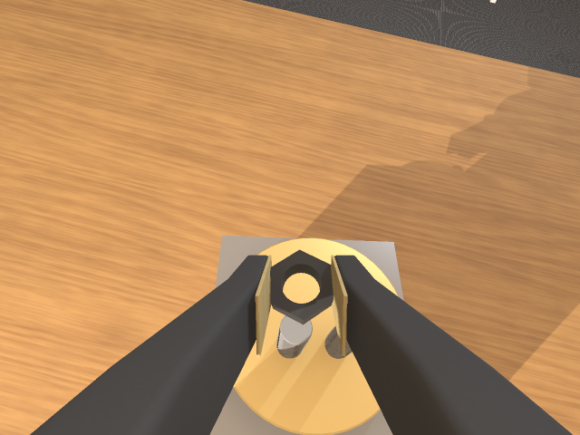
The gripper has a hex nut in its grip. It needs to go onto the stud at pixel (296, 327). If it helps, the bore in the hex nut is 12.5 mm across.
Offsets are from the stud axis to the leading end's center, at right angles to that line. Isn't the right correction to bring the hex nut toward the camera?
Yes
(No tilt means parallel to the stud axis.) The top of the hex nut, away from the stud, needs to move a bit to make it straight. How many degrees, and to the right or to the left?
3.8° to the right
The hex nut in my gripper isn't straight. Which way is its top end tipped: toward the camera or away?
Toward the camera.
